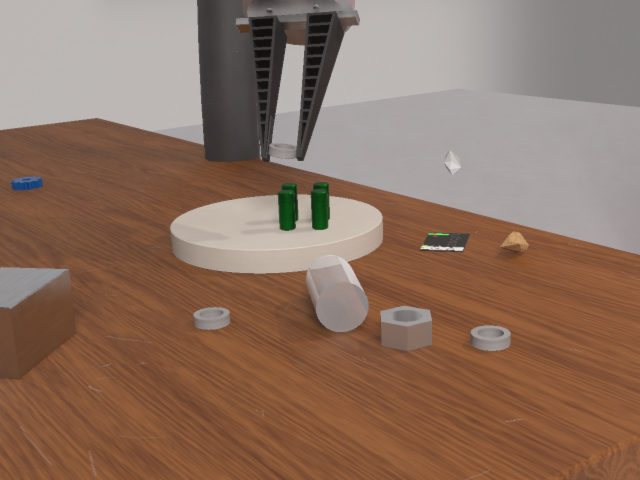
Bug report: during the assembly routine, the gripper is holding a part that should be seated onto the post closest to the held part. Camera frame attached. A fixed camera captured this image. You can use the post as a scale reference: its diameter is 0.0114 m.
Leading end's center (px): (283, 155)
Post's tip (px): (285, 191)
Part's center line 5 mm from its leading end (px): (283, 148)
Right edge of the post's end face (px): (293, 191)
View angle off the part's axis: 77°
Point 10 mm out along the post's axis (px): (285, 177)
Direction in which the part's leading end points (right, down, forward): [-0.12, 0.95, 0.30]
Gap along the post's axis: 25.4 mm
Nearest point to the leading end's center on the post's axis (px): (283, 154)
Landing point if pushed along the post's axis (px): (285, 192)

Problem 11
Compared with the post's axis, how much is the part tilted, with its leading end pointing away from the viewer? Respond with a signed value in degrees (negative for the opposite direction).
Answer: 2

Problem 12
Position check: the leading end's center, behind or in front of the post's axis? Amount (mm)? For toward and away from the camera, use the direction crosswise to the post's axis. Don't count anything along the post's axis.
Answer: Hard to tell from this view: somewhere between 10.0 mm in front and 3.0 mm behind. A closer look or another angle would help.

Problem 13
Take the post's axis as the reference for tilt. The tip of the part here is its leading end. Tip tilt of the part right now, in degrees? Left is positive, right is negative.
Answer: +9°

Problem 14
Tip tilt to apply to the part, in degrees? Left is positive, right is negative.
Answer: -9°
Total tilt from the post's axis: 9°
